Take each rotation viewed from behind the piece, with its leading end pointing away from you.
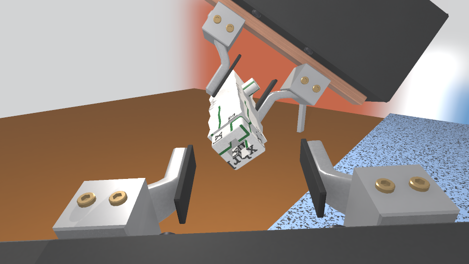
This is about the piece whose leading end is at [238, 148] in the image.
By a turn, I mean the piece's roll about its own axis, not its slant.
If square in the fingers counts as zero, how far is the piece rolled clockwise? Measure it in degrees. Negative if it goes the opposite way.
-19
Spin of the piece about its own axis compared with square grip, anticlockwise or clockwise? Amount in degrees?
Anticlockwise, 19 deg
